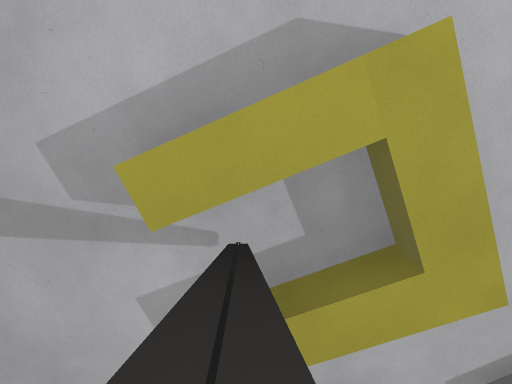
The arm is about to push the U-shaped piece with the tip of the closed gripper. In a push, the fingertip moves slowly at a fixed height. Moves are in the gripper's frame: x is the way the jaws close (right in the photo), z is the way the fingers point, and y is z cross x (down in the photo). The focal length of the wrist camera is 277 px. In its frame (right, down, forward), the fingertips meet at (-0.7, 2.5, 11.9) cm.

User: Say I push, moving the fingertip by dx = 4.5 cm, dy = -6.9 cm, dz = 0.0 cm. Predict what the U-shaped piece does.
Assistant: It slides, and turns clockwise by about 25° (seen from above).

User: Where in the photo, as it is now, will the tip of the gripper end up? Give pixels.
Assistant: (358, 72)

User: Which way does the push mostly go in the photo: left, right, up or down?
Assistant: up
